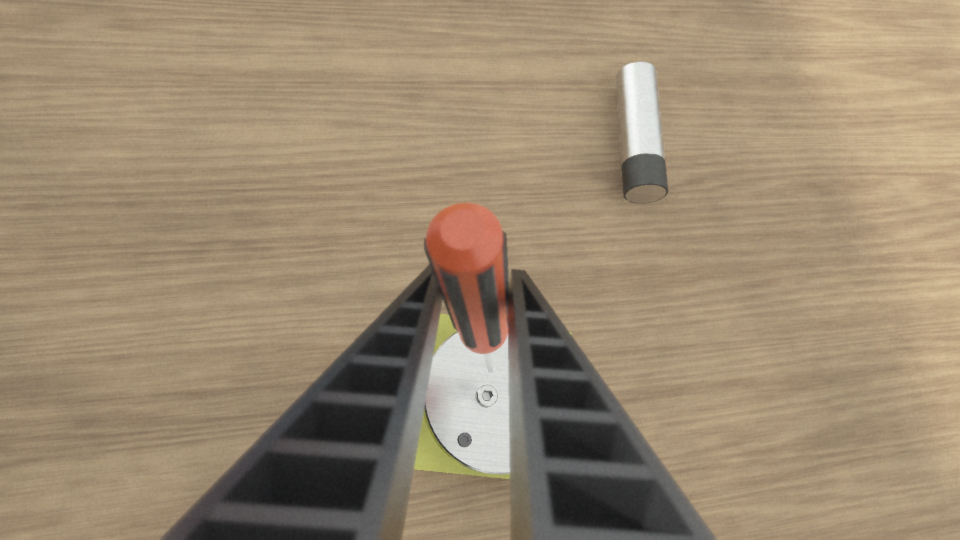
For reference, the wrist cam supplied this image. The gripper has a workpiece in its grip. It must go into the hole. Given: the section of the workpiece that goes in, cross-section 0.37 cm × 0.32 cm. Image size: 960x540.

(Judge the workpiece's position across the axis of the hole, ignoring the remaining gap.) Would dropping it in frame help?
Yes
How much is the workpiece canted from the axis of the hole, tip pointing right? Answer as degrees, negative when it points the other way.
14
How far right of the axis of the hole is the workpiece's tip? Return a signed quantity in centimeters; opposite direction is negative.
-0.28
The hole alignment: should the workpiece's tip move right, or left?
right
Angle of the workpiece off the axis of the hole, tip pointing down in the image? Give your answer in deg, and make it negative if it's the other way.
3
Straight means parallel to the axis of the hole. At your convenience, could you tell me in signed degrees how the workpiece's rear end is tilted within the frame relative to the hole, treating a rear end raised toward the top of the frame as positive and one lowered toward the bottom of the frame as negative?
+3°
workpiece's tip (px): (491, 368)
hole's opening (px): (487, 395)
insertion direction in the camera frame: [-0.19, 0.32, 0.93]
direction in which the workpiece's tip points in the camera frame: [0.06, 0.37, 0.93]
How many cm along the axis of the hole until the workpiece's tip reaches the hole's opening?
Unclear from nearly end-on: roughly 0.90 to 3.30 cm. A side view would help.
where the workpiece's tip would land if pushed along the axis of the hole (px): (480, 377)
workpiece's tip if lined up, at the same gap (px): (499, 387)
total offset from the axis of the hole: 0.75 cm
